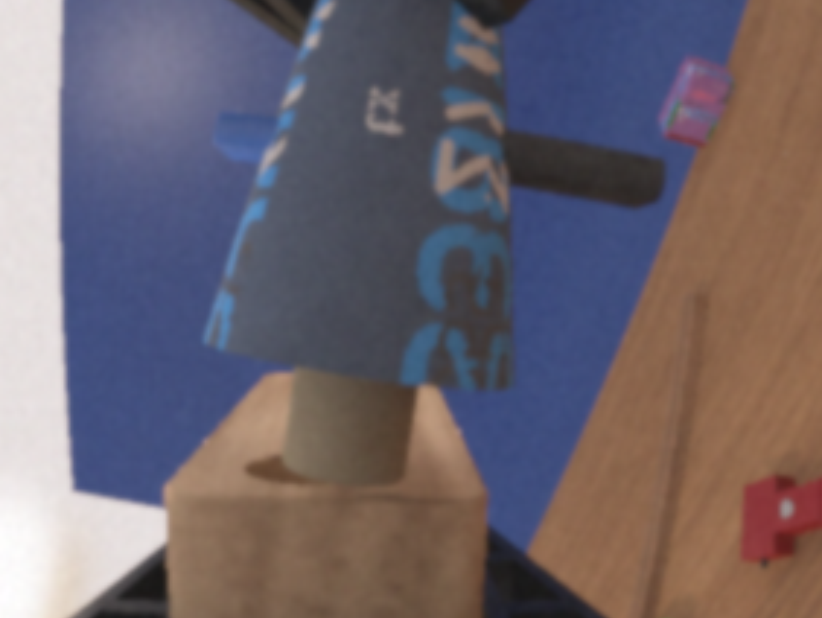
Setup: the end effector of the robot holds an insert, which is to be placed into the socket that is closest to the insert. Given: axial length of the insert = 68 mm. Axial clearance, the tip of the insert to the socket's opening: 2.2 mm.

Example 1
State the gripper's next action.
Tilt the insert's tail end 8 degrees left, pivoting on its tip. Move the insert 3 mm left and 9 mm away from the camera. Then guide it straight in.

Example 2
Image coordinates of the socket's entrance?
(308, 467)

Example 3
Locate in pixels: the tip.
(342, 470)

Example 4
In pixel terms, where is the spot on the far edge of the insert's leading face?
(341, 458)

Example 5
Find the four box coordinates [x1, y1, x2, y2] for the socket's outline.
[246, 453, 370, 484]

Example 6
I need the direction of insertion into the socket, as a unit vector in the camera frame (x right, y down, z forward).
[-0.01, 0.99, 0.15]
